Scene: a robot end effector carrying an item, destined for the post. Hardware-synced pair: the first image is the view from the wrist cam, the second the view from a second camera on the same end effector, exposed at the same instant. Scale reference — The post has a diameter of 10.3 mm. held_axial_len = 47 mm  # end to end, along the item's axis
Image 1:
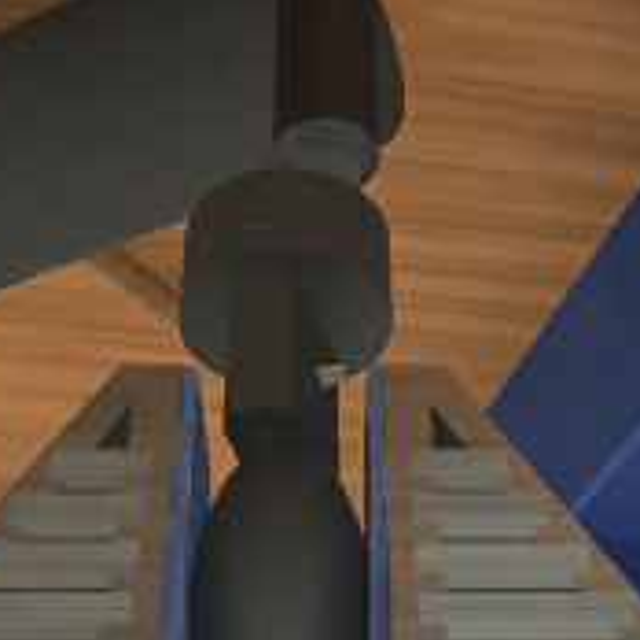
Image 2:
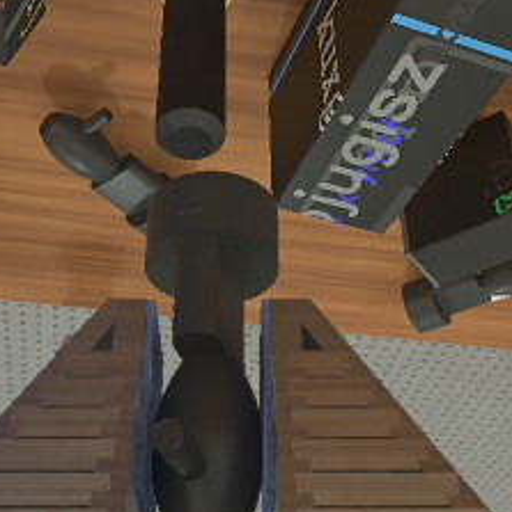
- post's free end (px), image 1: (326, 172)
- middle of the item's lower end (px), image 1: (287, 240)
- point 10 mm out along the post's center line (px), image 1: (326, 254)
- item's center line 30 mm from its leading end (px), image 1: (282, 532)
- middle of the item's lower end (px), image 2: (213, 212)
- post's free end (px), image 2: (189, 143)
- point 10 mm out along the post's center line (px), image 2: (187, 195)
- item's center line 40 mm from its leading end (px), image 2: (207, 484)
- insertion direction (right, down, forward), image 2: [0.00, -0.82, 0.57]
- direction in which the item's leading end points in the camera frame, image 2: [0.00, -0.85, 0.53]
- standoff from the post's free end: 10.7 mm
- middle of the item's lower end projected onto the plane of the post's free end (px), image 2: (214, 156)
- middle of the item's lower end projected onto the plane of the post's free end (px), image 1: (288, 152)
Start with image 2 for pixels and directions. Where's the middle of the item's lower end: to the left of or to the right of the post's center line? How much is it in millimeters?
right, 3.6 mm
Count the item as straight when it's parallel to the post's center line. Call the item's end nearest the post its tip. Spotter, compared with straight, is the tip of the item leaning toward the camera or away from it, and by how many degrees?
Toward the camera, 3°
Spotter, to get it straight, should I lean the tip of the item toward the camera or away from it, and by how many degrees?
Away from the camera, 3°
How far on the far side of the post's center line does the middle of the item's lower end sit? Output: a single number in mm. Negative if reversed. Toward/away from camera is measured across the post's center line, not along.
2.4
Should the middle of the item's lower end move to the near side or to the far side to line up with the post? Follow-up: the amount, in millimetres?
near side, 2.4 mm
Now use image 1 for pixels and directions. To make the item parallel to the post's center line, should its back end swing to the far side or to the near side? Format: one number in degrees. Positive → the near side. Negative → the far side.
-3
